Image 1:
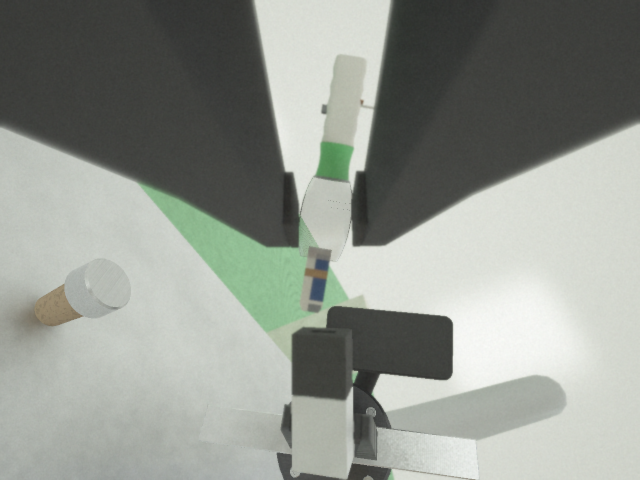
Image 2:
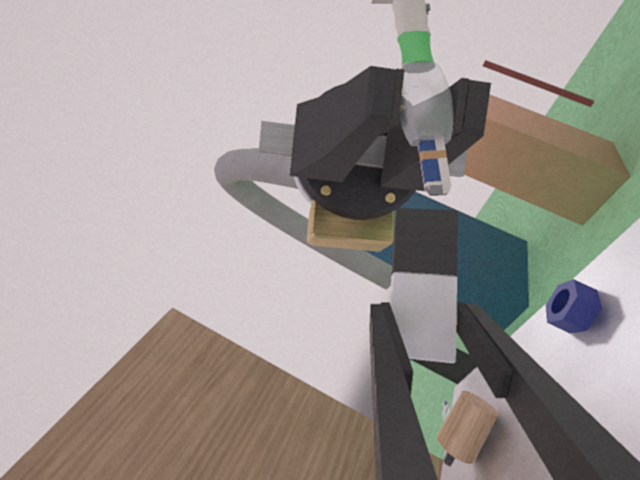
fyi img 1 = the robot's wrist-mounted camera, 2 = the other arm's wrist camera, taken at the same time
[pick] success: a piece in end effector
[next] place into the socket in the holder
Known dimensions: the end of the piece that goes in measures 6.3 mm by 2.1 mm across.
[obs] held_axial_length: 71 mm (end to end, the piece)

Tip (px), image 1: (309, 311)
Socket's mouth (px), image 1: (322, 331)
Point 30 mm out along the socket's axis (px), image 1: (321, 222)
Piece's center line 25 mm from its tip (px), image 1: (324, 222)
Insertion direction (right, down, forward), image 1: [0.01, 1.00, -0.04]
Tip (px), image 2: (439, 194)
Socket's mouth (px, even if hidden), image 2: (424, 214)
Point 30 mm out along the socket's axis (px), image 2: (427, 107)
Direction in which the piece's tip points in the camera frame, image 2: [0.09, 0.98, -0.19]
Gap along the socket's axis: 5.3 mm
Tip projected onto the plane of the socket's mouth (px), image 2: (438, 214)
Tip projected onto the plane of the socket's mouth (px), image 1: (310, 330)
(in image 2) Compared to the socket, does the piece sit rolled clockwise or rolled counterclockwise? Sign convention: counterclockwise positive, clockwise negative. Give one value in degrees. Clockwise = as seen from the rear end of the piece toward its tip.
+14
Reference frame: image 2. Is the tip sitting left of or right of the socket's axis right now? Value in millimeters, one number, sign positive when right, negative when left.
+3.5
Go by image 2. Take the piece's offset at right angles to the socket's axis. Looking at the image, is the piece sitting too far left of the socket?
No
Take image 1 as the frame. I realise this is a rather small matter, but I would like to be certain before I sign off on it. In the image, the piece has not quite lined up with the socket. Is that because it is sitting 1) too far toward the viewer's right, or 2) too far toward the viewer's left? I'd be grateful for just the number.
2
